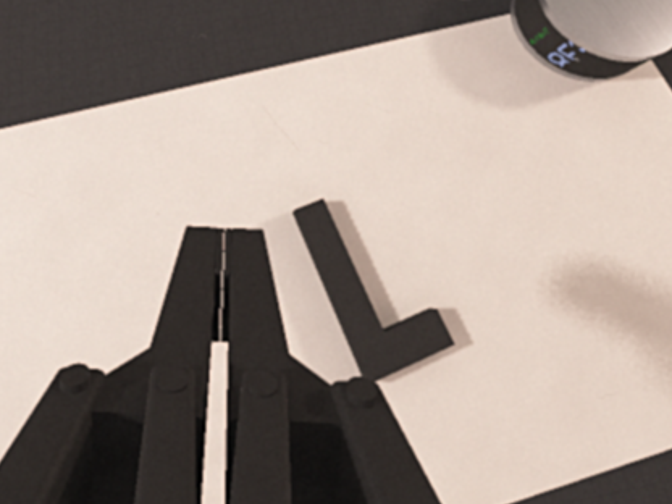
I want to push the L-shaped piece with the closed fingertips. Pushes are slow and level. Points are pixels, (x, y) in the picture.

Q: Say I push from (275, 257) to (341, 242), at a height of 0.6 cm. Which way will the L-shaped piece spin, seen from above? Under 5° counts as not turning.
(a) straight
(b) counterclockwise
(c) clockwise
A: c
